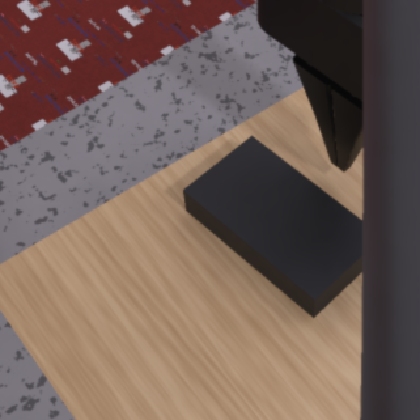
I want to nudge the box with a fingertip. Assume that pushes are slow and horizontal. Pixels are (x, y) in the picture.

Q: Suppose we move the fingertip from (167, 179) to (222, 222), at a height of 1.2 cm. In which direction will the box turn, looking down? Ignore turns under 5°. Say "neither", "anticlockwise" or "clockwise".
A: anticlockwise

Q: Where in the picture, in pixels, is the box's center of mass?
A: (281, 223)

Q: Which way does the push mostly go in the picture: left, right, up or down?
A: right
